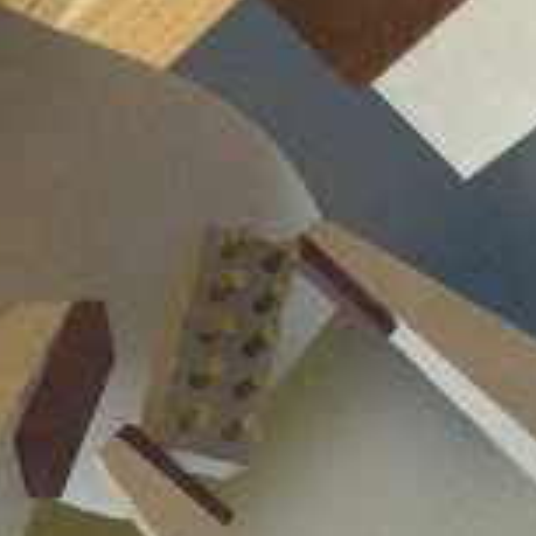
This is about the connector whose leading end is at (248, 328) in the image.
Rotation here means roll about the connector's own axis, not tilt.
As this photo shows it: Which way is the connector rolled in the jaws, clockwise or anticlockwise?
anticlockwise
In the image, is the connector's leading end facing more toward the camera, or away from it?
toward
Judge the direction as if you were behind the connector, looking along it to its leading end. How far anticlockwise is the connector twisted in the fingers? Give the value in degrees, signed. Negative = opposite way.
-28
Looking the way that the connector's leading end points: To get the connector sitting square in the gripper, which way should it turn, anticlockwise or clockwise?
anticlockwise
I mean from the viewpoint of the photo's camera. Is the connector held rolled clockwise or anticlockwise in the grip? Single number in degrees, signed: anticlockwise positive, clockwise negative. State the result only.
28
